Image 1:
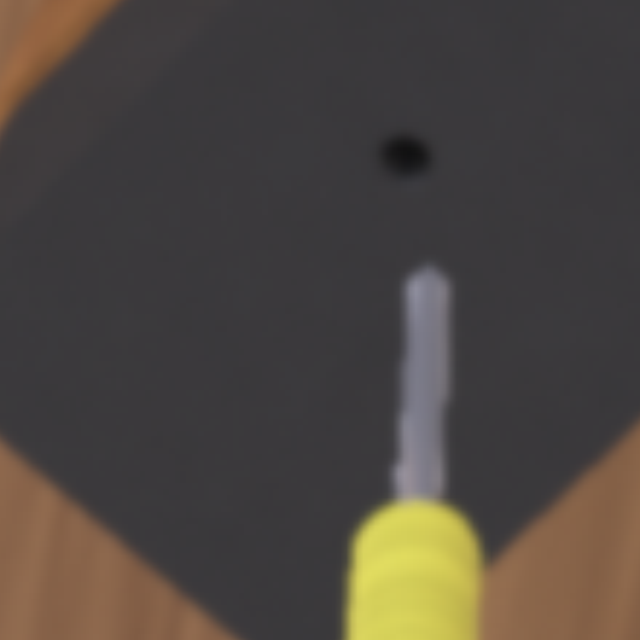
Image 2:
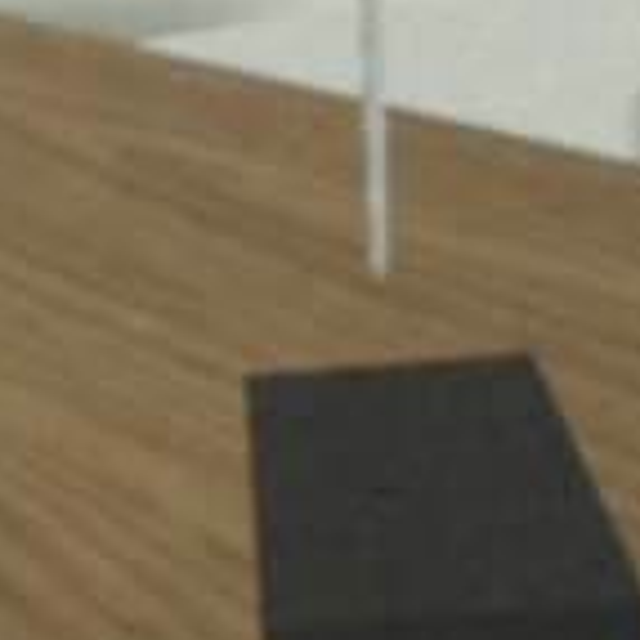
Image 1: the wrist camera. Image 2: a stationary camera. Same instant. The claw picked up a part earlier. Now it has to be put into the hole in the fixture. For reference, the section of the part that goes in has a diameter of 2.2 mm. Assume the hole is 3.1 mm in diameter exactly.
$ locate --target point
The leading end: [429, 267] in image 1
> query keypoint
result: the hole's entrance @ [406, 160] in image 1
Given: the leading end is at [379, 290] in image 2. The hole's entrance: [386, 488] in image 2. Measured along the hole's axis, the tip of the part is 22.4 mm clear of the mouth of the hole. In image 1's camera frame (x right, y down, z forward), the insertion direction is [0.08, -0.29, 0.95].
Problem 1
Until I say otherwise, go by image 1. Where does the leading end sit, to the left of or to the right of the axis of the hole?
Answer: right
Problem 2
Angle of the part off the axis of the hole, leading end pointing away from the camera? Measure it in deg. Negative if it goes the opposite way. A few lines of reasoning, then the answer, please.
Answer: If it were straight, the part would be seen about 25° from end-on
It's seen about 22° from end-on
Its back end leans 25 - 22 = 3° nearer to the camera, so its leading end points further from the camera
Answer: 3
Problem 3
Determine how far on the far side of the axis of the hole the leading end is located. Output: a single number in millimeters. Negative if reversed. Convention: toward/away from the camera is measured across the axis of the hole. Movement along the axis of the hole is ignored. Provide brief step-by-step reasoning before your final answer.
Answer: Image 1: leading end at [429, 267], hole at [406, 160]
Image 2: leading end at [379, 290], hole at [386, 488]
Let g be the gap along the axis, d the offset away from image 1's camera, and s the offset to the right in image 1
s ≈ 3.0 mm
In image 1 it looks 5.9 mm out along the axis: 0.41 g + 0.91 d - 0.01 s = 5.9
In image 2 it looks 22.5 mm out along the axis: 0.93 g - 0.32 d + 0.21 s = 22.5
Solving: g = 22.3 mm, d = -3.5 mm
Answer: -3.5
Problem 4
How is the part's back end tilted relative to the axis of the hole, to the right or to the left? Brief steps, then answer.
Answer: Leading end at [429, 267]
30 mm back along its center line: [419, 485]
If it were straight, that would be at [376, 506]
The difference has a component of 37.1 px to the right
At about 18.81 px/mm, that's 37.1 / 18.81 = 2.0 mm
Its back end leans asin(2.0 / 30) = 4° that way, so its leading end points to the left
Answer: right
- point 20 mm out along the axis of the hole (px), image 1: [373, 290]
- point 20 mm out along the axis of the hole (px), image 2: [377, 323]
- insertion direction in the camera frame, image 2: [0.05, 0.88, 0.48]
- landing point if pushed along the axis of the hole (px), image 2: [390, 474]
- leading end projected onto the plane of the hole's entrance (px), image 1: [461, 122]
